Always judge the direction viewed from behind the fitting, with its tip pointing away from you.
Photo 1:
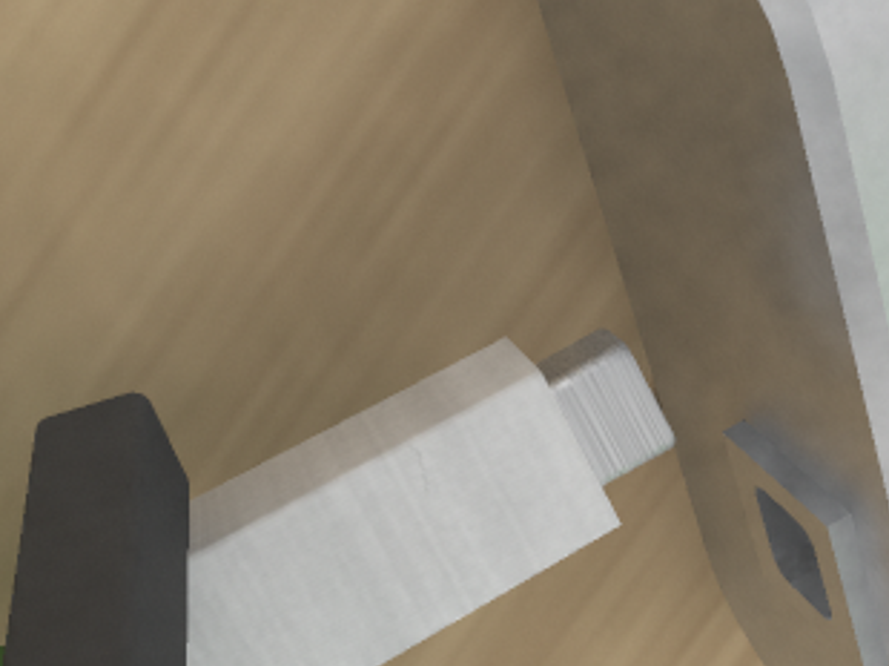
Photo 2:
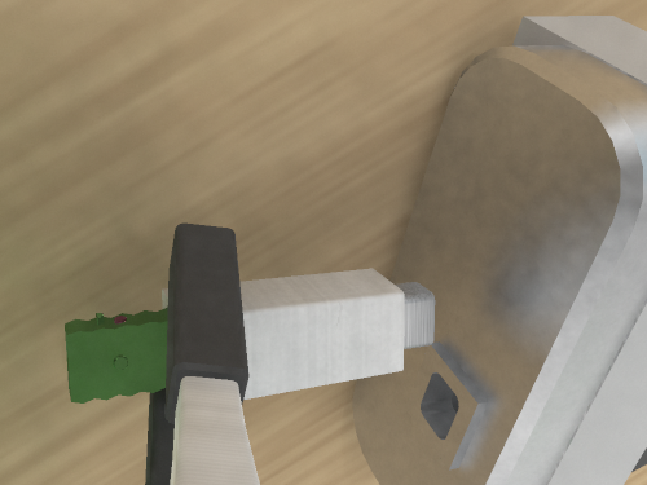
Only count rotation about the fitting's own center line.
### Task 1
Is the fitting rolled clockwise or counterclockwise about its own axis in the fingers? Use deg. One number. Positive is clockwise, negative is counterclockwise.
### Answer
-20
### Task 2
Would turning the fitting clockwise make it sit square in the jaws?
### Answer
yes
